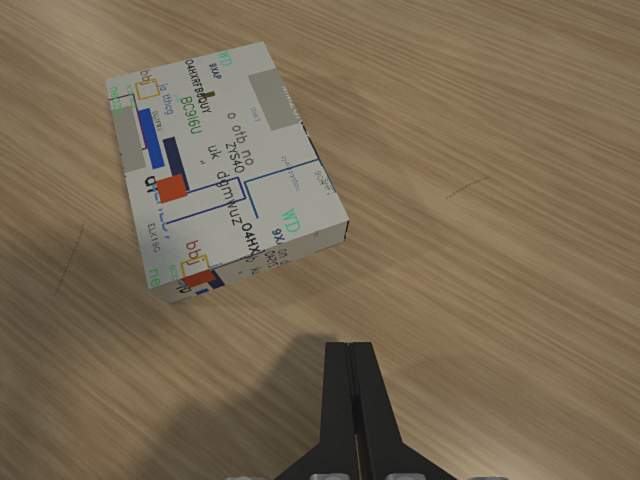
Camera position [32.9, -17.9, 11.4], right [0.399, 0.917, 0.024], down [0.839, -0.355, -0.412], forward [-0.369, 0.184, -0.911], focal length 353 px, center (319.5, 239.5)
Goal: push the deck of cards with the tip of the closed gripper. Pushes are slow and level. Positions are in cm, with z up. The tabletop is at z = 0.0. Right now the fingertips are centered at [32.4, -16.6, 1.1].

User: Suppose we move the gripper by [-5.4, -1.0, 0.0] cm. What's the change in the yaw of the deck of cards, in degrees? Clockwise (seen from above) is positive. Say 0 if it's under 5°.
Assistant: 0

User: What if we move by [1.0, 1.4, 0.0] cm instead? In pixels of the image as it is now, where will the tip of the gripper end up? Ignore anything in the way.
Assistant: [408, 375]
